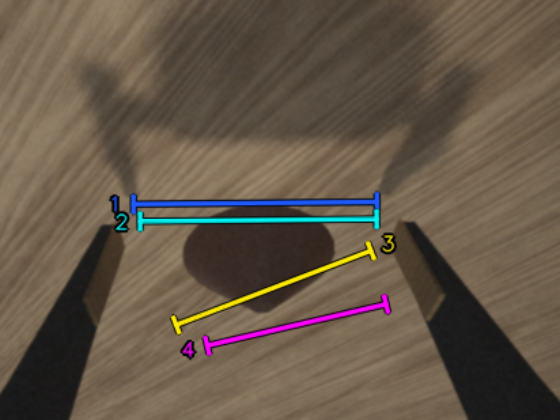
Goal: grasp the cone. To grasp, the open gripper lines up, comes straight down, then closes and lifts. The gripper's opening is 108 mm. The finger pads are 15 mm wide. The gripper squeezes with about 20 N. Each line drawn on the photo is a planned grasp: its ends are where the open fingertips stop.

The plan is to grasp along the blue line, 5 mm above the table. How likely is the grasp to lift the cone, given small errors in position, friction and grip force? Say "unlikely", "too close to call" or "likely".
unlikely
